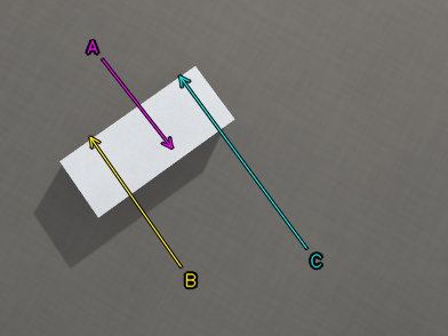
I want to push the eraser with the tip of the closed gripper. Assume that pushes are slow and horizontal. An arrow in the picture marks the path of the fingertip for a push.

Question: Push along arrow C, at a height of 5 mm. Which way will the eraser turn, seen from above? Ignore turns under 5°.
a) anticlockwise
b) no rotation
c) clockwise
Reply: a

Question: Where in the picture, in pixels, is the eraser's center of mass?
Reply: (146, 141)

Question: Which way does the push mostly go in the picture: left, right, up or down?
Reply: up

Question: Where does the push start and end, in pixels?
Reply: From (306, 248) to (180, 76)
